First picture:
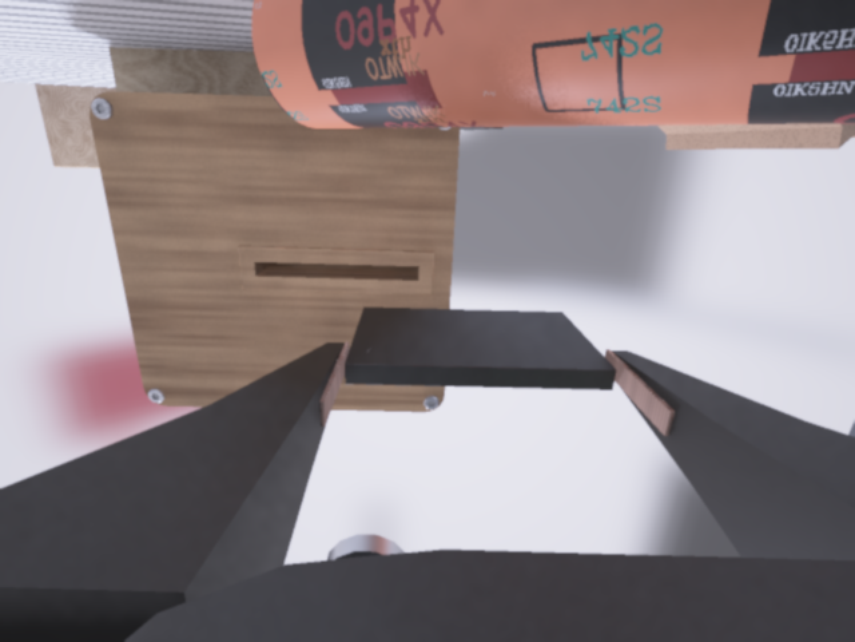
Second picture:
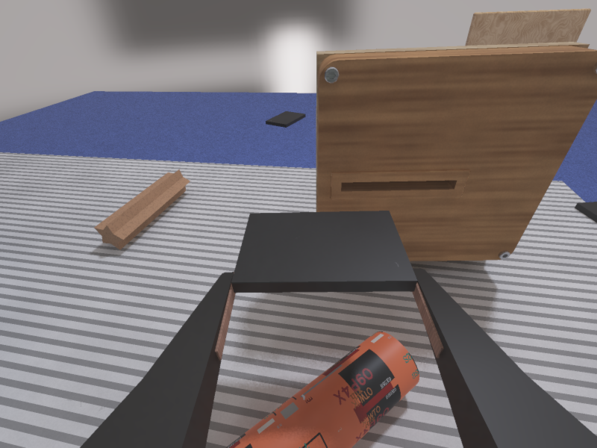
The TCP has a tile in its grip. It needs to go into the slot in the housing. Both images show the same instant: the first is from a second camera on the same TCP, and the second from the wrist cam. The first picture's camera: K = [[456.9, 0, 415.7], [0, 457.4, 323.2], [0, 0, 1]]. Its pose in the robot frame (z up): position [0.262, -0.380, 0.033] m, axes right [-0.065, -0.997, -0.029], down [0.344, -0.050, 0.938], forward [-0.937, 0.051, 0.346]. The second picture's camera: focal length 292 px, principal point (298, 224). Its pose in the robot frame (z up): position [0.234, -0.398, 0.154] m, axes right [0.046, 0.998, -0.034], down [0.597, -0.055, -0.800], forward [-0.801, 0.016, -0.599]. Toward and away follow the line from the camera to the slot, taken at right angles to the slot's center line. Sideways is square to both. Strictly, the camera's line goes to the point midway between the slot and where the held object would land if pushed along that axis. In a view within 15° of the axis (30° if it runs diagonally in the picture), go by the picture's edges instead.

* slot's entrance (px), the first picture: (337, 271)
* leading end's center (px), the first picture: (462, 317)
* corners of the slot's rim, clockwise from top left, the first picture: (254, 261), (419, 266), (418, 281), (255, 276)
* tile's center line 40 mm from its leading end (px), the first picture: (480, 376)
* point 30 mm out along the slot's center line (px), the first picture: (321, 294)
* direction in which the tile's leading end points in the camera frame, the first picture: [0.00, -0.35, 0.94]
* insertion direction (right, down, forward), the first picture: [0.00, -0.35, 0.94]
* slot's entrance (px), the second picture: (398, 186)
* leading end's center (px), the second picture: (318, 216)
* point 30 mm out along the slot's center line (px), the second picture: (414, 218)
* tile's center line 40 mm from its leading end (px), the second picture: (323, 286)
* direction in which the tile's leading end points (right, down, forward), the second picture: [0.02, -0.60, 0.80]
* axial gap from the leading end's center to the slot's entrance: 33.9 mm
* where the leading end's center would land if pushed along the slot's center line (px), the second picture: (316, 179)
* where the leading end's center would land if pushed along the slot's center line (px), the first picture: (454, 287)

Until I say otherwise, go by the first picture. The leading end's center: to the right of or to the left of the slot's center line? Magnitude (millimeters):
right, 43.7 mm

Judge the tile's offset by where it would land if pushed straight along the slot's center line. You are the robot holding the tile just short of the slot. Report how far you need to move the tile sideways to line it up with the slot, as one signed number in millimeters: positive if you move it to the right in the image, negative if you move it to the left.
-43.7 mm

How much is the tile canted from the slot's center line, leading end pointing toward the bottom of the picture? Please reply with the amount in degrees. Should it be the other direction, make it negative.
0

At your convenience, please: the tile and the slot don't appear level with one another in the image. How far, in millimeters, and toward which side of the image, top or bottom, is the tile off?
Toward the bottom, 6.0 mm

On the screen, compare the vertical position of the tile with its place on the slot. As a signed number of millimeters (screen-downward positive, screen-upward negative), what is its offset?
+6.0 mm
